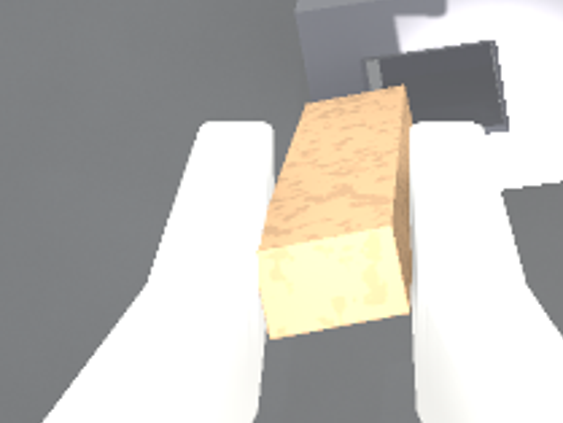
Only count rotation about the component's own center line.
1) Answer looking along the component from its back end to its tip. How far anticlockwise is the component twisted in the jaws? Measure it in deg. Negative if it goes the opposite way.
12.1
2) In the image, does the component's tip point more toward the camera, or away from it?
away
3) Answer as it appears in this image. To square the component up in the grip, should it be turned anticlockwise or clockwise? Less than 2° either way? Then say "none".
clockwise
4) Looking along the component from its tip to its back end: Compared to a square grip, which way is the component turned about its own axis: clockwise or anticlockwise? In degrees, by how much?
12.1° clockwise
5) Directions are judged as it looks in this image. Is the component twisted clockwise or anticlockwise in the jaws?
anticlockwise
